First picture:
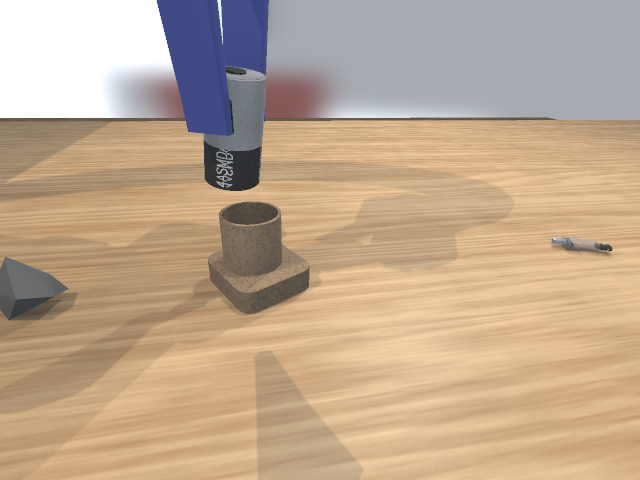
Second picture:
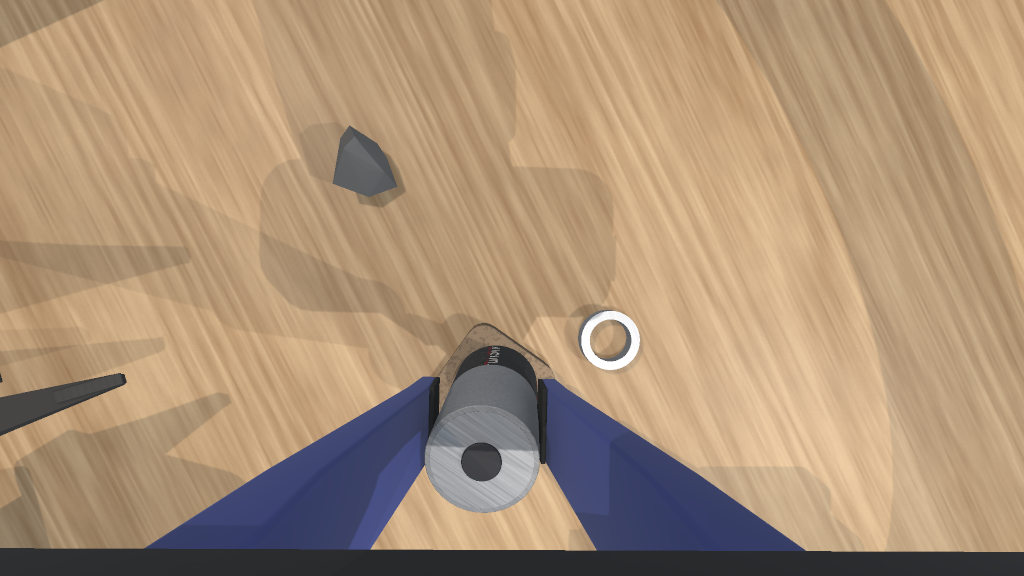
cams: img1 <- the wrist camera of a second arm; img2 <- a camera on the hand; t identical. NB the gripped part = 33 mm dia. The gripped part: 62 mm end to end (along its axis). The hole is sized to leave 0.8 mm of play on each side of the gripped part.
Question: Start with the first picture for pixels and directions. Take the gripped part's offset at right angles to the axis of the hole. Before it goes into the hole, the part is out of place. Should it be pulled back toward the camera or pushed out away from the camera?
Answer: Pulled back
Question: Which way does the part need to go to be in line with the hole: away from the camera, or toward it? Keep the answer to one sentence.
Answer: It needs to go toward the camera.
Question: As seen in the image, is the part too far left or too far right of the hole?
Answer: Too far left
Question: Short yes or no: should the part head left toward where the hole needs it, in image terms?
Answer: No
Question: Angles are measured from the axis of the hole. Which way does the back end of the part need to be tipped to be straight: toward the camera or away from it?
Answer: The back end needs to be tipped away from the camera.
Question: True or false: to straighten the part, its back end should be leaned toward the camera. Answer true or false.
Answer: false
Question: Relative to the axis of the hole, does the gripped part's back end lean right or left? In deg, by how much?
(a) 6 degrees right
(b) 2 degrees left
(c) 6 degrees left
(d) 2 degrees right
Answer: a
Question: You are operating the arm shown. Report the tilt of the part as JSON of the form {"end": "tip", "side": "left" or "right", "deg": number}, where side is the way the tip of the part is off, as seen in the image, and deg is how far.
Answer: {"end": "tip", "side": "left", "deg": 6}
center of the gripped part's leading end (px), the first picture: x=232, y=178
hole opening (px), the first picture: x=250, y=212
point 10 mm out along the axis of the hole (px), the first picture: x=249, y=197
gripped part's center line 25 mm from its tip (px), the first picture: x=233, y=139
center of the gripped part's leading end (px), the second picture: x=496, y=384
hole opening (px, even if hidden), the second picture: x=489, y=401
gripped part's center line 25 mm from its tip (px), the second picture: x=491, y=409
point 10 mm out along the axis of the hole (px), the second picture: x=489, y=406
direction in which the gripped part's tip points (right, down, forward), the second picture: [0.04, -0.16, 0.99]
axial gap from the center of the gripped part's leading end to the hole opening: 20 mm
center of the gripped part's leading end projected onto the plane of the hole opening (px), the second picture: x=495, y=374
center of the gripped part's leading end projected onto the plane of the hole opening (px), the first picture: x=235, y=208
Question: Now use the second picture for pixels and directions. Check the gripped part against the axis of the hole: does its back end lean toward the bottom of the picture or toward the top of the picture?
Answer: down
